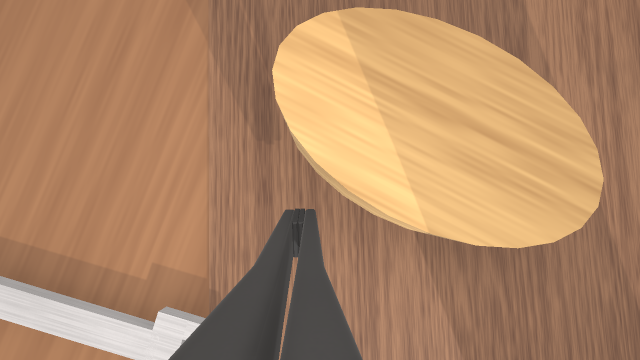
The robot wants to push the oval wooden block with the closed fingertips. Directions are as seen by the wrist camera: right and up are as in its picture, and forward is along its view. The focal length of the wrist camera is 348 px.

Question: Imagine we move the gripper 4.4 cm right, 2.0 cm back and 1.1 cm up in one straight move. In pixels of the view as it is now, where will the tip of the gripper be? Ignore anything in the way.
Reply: [412, 202]

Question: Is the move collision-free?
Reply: No.

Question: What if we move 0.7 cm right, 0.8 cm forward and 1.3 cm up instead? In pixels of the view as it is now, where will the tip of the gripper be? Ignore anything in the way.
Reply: [317, 194]

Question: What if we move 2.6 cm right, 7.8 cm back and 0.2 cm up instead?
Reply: [399, 258]

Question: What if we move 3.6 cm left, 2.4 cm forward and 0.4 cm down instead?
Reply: [233, 226]

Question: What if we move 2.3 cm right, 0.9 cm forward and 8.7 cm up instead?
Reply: [350, 35]

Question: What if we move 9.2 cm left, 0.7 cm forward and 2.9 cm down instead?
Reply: [102, 285]
